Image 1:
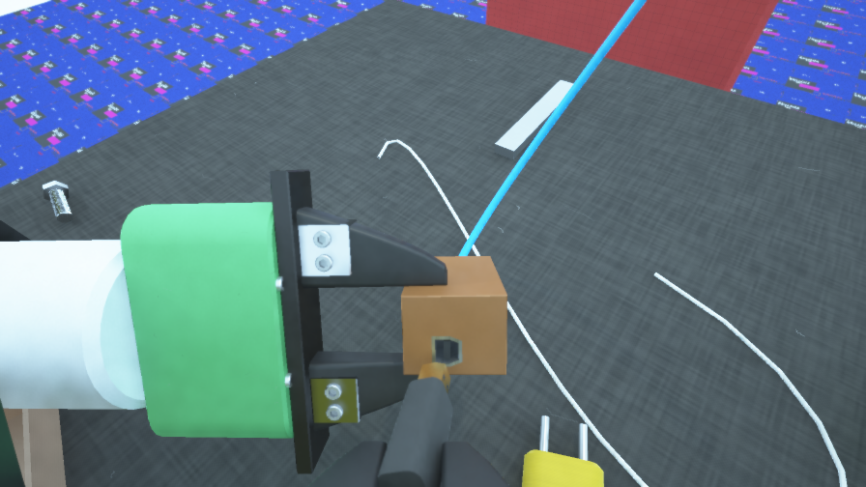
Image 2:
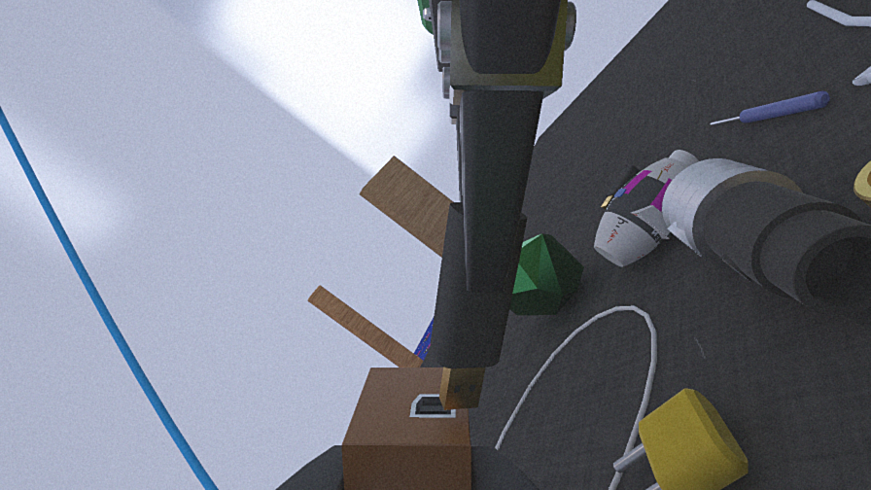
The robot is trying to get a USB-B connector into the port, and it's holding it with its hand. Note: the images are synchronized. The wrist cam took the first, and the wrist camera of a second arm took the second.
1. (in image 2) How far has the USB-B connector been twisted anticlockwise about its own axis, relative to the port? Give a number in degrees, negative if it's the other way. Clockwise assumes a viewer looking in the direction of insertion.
+17
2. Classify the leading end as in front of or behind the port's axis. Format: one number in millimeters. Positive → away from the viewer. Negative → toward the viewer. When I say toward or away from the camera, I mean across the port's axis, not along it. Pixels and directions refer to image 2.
-3.2
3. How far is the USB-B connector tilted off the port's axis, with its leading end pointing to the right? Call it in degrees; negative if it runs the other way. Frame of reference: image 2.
-8
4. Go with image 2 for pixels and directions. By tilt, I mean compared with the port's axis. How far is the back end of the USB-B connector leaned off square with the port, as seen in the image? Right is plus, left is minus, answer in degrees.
8°
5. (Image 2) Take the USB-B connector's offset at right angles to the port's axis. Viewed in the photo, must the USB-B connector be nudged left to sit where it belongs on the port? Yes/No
Yes
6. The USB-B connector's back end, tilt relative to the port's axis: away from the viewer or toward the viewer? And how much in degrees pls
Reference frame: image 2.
8° toward
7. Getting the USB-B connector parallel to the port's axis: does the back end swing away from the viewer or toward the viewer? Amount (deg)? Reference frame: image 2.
8° away
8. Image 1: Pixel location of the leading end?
x=437, y=372
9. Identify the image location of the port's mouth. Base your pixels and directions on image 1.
x=447, y=351
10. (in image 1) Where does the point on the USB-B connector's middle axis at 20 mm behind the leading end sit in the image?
x=426, y=417
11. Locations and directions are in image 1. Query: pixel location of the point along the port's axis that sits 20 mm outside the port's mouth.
x=446, y=382
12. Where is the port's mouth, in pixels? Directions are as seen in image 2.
x=433, y=405
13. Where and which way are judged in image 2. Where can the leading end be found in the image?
x=456, y=398
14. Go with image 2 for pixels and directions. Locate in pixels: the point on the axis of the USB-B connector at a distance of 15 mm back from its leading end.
x=465, y=342
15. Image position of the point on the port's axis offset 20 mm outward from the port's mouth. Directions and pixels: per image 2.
x=431, y=326
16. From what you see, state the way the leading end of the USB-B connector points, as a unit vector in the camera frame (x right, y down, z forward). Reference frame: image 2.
[-0.12, 0.94, 0.33]
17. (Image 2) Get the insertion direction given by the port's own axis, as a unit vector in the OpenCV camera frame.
[0.02, 0.98, 0.20]
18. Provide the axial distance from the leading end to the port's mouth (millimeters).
3.7
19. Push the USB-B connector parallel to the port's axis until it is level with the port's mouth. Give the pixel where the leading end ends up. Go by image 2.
x=456, y=413
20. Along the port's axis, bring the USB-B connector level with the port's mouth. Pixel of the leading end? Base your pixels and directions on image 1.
x=437, y=367
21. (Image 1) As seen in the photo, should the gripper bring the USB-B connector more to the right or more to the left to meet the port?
It should bring it more to the right.
